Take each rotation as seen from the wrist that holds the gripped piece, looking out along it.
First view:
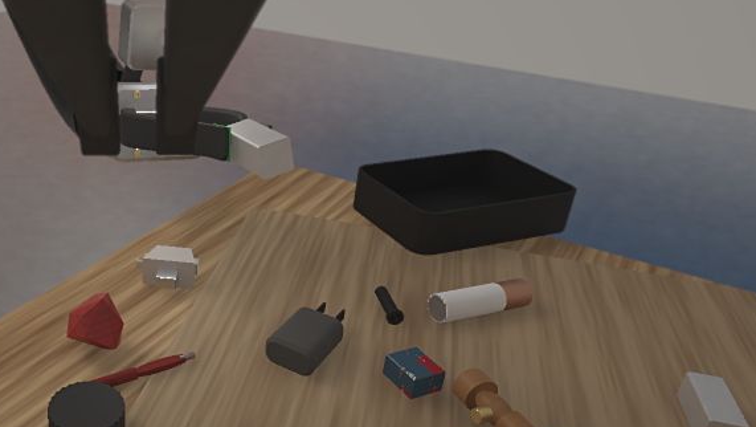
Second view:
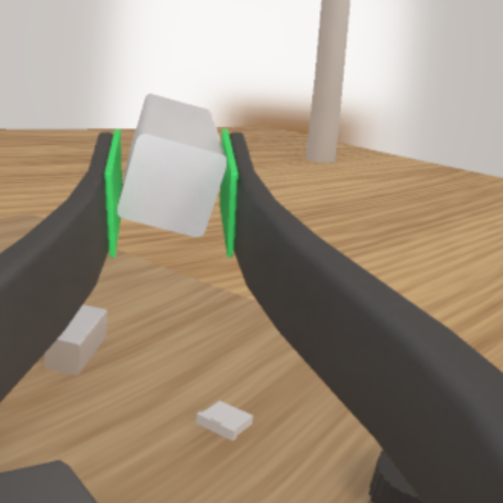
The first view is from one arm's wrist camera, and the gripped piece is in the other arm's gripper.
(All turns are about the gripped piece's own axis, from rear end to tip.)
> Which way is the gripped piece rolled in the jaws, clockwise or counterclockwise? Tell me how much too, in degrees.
Clockwise, 16°
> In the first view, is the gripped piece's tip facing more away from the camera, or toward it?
Toward
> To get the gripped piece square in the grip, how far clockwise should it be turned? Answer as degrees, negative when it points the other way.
-16
